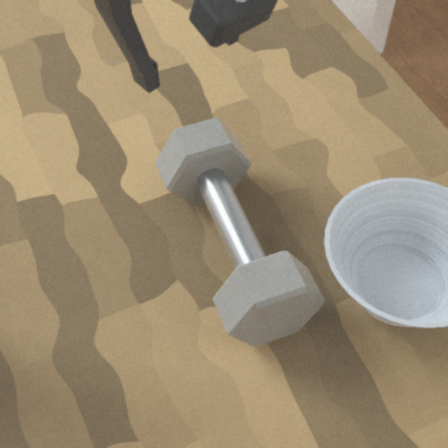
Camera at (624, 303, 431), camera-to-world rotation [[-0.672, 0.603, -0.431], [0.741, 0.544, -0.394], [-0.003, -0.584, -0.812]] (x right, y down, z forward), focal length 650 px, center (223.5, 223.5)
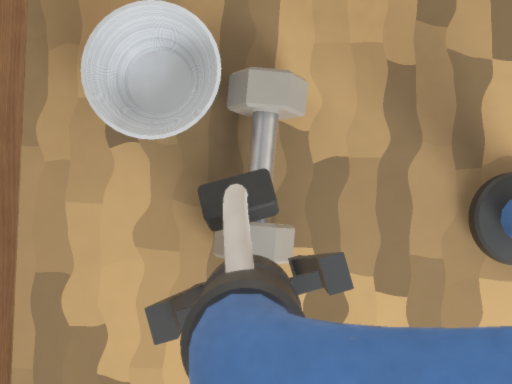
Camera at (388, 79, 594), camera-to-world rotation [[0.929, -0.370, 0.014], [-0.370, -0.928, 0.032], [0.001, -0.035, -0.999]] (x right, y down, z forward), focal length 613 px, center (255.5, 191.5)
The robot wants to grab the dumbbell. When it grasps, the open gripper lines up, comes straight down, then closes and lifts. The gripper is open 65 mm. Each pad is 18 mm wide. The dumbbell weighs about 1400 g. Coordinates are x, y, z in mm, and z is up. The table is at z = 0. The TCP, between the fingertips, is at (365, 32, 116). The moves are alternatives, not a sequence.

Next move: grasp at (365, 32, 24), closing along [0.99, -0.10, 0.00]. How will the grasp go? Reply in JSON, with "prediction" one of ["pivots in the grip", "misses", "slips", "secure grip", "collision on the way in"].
{"prediction": "collision on the way in"}

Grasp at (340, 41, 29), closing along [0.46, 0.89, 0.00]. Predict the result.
A finger hits the dumbbell on the way in.
